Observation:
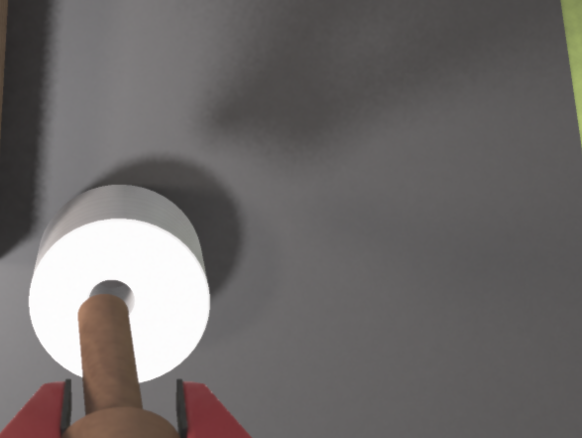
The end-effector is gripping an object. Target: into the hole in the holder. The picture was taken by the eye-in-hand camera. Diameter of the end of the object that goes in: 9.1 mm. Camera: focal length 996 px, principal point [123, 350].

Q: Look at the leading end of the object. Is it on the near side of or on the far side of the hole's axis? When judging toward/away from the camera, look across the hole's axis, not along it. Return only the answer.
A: near side

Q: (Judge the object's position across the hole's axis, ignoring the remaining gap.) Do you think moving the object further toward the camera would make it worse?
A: Yes

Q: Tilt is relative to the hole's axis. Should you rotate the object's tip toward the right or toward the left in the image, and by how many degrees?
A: Toward the right, 5.5°

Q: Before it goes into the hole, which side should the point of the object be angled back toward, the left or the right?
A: It should be angled back toward the right.

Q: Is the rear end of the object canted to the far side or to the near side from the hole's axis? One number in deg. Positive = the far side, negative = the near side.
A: 13.7

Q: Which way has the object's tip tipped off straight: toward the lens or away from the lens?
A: Toward the lens, by 13.7°.

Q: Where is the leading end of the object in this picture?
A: [103, 314]

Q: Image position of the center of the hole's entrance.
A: [111, 301]

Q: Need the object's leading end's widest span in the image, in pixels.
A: 52

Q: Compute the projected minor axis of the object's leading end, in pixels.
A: 40

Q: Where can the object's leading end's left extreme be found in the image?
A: [77, 315]

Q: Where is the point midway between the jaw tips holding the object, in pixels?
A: [123, 392]

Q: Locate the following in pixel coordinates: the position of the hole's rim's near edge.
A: [112, 280]

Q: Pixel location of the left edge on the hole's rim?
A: [88, 300]

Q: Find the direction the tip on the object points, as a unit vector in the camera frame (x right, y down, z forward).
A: [-0.09, -0.65, 0.76]

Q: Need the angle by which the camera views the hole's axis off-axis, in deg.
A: 23.8

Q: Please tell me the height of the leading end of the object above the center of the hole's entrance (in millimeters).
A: 40.4

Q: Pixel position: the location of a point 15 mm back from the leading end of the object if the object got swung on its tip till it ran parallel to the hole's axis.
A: [101, 353]

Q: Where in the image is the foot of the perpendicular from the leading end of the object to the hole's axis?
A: [109, 391]

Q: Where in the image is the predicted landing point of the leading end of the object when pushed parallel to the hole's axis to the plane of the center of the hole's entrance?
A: [106, 235]
